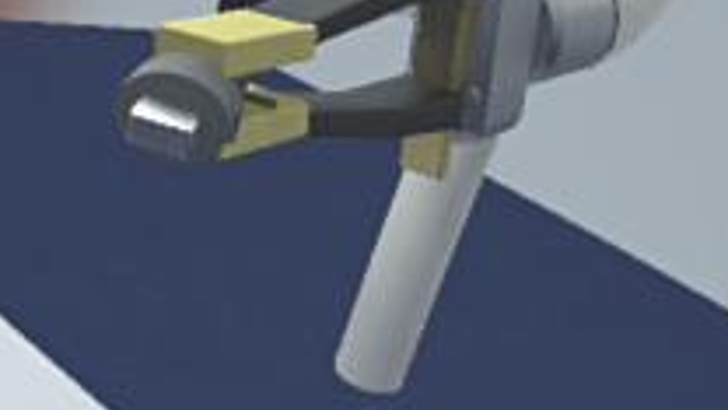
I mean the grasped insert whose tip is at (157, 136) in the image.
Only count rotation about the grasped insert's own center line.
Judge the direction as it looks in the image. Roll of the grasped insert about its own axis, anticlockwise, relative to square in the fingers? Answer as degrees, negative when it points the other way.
-12
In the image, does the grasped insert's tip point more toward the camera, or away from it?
Toward
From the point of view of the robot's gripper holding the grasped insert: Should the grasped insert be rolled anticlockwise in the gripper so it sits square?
No
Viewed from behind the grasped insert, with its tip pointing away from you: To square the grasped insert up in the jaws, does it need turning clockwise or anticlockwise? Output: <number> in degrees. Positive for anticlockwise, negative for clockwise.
-12
